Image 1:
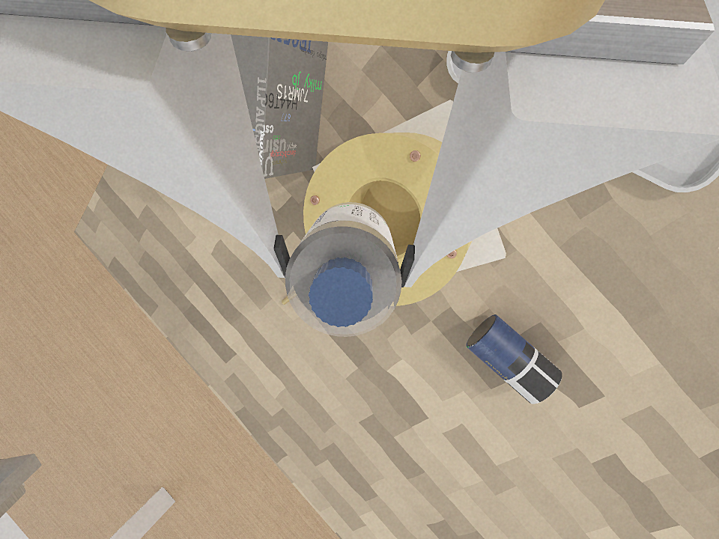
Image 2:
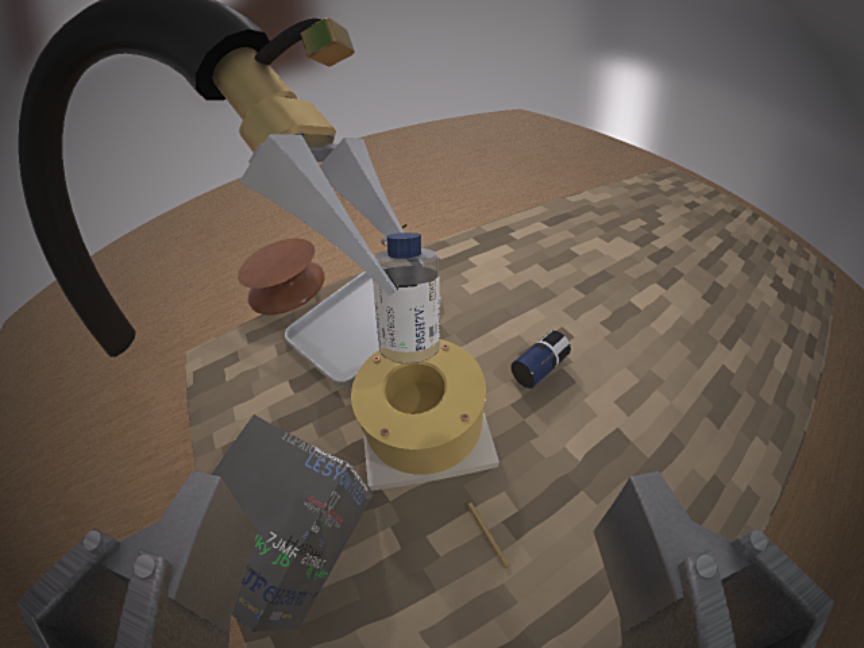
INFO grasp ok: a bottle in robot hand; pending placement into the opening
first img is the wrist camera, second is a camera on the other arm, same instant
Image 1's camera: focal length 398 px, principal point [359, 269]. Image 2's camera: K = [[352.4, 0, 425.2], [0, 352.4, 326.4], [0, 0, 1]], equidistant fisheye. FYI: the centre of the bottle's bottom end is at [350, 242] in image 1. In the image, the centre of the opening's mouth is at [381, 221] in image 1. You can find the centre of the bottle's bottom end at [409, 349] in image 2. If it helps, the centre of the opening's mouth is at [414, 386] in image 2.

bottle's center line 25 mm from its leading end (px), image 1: [348, 254]
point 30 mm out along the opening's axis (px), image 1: [363, 232]
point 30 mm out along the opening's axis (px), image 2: [410, 363]
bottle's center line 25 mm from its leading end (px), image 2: [407, 316]
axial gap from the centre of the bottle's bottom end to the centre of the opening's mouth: 47 mm
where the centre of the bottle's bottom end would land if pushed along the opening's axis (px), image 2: [416, 387]
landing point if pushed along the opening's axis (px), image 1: [379, 223]
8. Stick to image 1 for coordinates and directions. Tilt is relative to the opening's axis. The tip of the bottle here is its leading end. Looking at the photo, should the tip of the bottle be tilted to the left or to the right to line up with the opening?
To the right.
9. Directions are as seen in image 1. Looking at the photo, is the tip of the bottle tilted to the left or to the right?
To the left.
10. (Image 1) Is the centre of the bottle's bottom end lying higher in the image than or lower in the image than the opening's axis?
lower
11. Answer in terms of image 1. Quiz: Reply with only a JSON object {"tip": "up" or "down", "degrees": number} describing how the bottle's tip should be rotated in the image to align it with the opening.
{"tip": "up", "degrees": 2}
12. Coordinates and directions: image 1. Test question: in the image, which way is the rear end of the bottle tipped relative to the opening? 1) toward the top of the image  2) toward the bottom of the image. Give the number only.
1
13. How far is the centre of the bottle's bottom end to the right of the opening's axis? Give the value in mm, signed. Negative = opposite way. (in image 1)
-1
